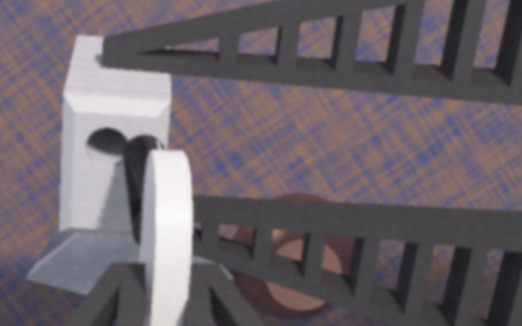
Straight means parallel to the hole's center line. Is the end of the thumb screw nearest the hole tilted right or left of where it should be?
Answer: left

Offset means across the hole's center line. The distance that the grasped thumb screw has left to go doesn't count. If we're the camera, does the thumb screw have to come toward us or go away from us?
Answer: away from us

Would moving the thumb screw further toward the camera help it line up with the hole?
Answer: No

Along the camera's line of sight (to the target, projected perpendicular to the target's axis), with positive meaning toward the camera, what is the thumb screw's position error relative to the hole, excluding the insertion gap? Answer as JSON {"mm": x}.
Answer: {"mm": 1.1}

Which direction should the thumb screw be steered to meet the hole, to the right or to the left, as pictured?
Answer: It should be steered to the left.

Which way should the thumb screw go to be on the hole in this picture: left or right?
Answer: left
